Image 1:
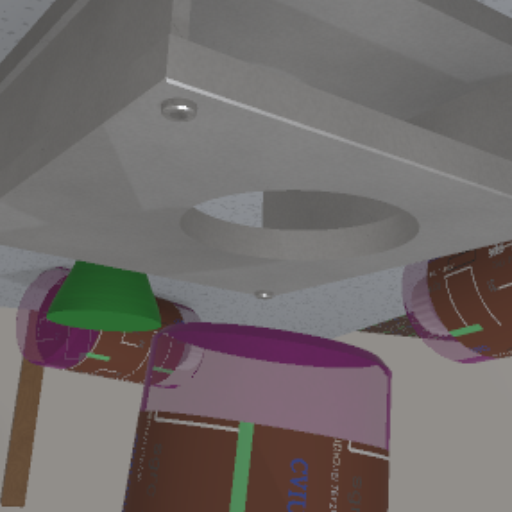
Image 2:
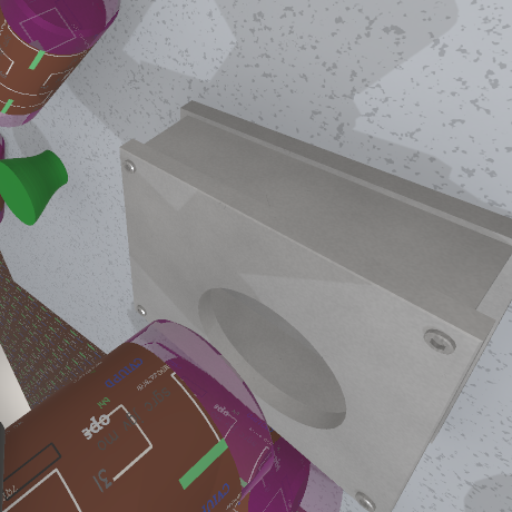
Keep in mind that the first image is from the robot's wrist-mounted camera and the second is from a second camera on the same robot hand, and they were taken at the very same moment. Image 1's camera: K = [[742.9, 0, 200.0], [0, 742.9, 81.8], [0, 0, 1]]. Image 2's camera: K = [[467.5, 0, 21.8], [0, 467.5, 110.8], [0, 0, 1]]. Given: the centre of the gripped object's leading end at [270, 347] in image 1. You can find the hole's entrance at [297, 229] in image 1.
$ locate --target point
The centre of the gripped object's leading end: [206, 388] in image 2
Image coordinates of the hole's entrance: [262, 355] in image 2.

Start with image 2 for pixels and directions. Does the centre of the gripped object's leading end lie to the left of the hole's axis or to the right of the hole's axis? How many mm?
5.0 mm left
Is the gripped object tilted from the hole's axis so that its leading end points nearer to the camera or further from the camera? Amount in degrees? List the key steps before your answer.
If it were straight, the gripped object would be seen about 67° from end-on
It's seen about 64° from end-on
Its tail end leans 67 - 64 = 3° nearer to the camera, so its leading end points further from the camera
Answer: 3 deg further
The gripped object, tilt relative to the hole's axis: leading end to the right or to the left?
Right
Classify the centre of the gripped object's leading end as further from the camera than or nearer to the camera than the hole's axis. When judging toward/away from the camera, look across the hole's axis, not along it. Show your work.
Image 2: leading end at [206, 388], hole at [262, 355]
Image 1: leading end at [270, 347], hole at [297, 229]
Let g be the gap along the axis, d the offset away from image 2's camera, and s the offset to the right in image 2
s ≈ -5.0 mm
In image 2 it looks 19.3 mm out along the axis: 0.87 g + 0.49 d + 0.01 s = 19.3
In image 1 it looks -5.4 mm across the axis (right is positive): 0.57 d + 0.82 s = -5.4
Solving: g = 23.5 mm, d = -2.3 mm
Answer: Nearer
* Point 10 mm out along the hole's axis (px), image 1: [297, 278]
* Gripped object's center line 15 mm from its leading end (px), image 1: [261, 430]
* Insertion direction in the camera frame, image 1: [0.05, -0.89, 0.46]
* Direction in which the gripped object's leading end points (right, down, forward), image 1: [0.15, -0.88, 0.45]
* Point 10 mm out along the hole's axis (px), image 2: [244, 375]
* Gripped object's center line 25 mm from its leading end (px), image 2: [146, 439]
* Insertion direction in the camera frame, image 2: [0.80, -0.43, 0.42]
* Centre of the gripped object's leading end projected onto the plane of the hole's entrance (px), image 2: [251, 340]
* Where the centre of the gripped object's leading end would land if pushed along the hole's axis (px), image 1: [271, 230]
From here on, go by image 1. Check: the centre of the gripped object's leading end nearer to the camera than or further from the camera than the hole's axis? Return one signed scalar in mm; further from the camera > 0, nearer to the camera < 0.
1.2
